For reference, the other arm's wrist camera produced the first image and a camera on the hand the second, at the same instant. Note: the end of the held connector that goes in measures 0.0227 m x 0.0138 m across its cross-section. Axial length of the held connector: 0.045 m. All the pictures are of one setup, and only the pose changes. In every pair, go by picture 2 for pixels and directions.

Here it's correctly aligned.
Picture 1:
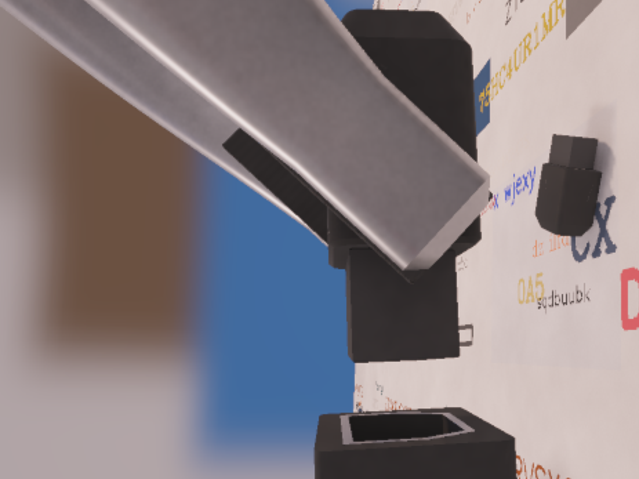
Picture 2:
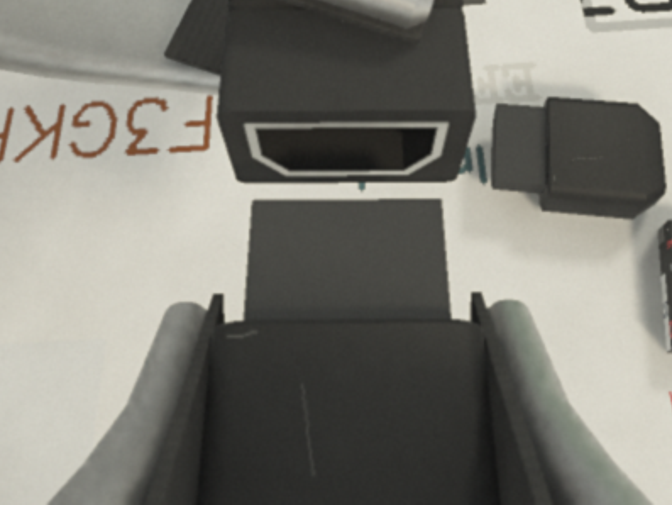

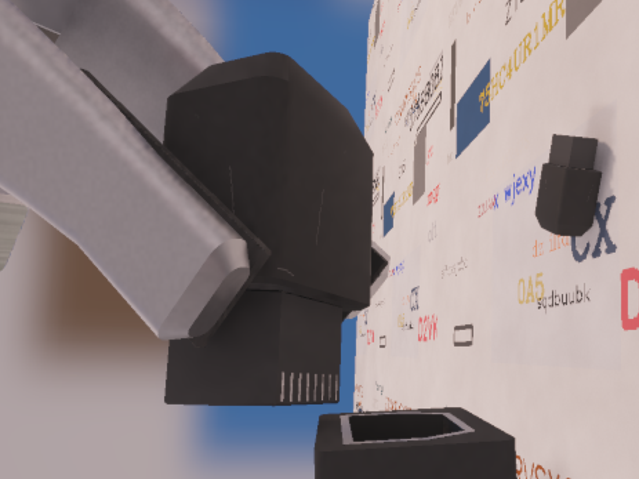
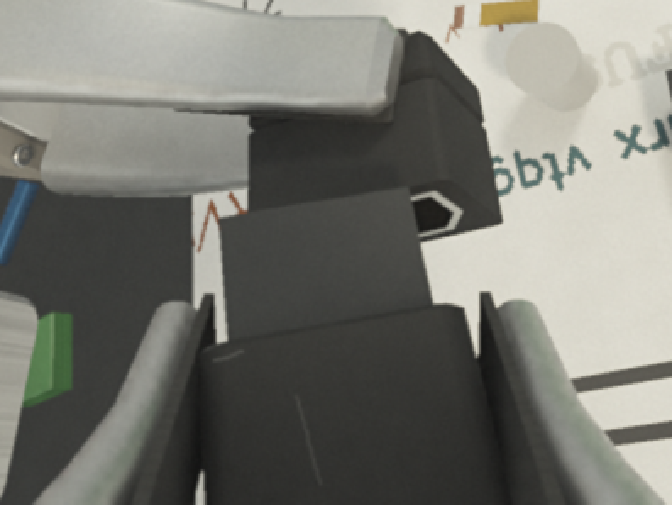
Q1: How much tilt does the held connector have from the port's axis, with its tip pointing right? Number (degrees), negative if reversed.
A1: -6
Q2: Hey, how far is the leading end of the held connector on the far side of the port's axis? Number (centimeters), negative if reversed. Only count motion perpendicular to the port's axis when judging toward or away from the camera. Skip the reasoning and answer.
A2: -1.63
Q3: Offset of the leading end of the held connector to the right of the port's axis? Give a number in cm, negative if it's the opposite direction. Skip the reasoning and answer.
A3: -0.83
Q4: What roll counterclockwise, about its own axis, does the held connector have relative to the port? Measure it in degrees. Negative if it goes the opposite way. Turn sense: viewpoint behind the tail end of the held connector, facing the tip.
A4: -29

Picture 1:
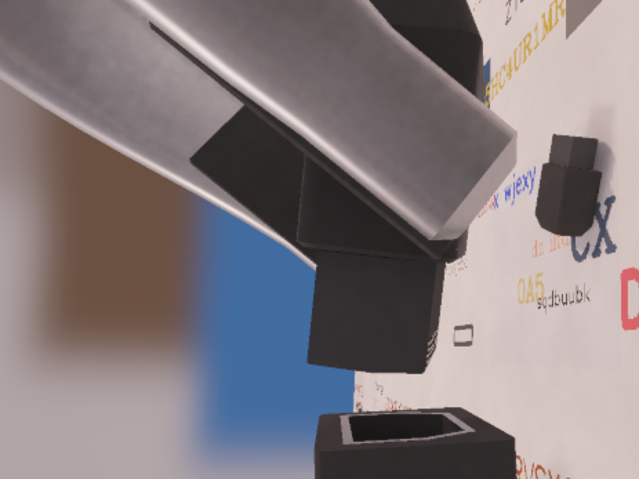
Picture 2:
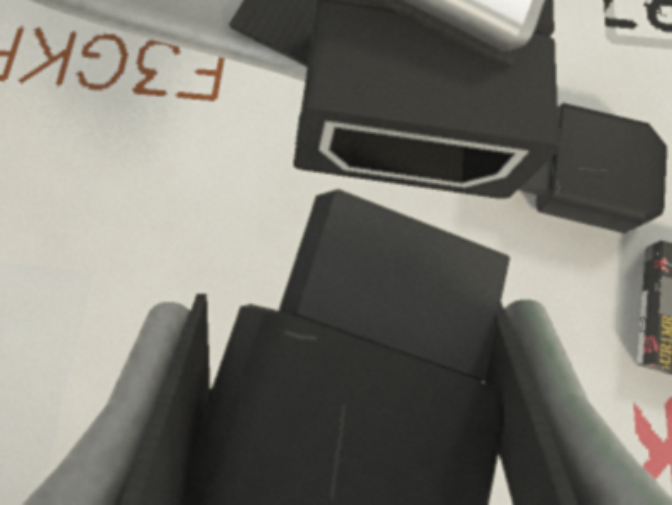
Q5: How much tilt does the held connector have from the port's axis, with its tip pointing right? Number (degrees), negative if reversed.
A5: 11
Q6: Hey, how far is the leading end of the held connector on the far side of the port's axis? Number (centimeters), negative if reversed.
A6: -0.30
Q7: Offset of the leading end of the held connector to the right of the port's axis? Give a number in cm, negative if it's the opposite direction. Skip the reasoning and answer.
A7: -0.10
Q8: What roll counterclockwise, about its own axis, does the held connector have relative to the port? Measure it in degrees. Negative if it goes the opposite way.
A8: -15

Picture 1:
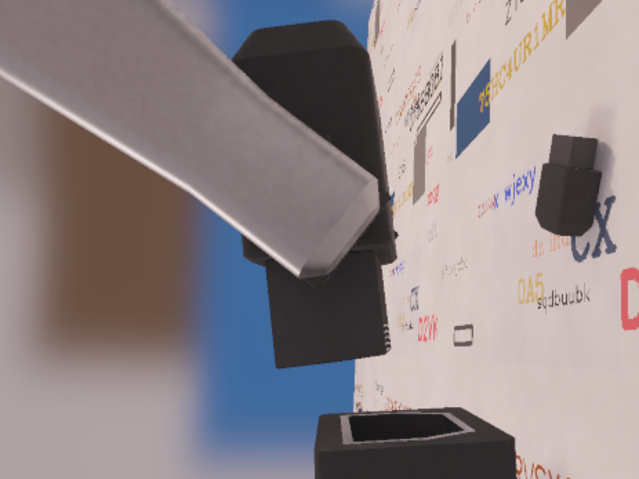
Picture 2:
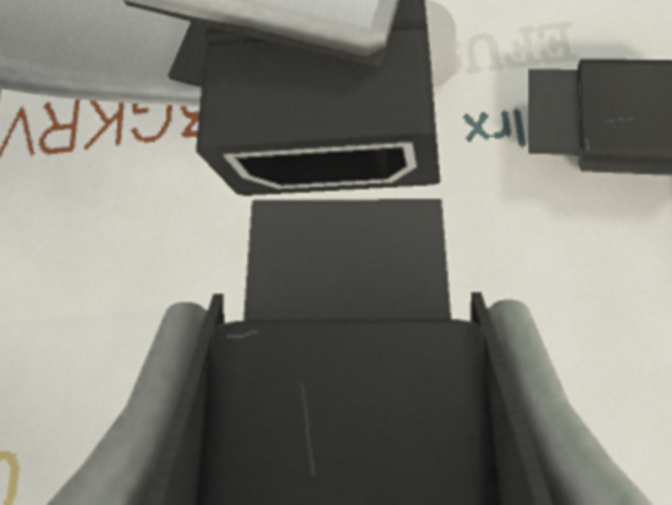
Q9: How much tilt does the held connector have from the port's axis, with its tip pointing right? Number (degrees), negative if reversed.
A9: 1
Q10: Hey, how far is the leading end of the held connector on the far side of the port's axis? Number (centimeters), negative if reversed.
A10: -0.85
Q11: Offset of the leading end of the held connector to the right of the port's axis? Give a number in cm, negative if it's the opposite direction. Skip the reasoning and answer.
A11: 0.27
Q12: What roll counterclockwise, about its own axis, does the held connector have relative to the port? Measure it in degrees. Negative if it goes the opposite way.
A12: -8
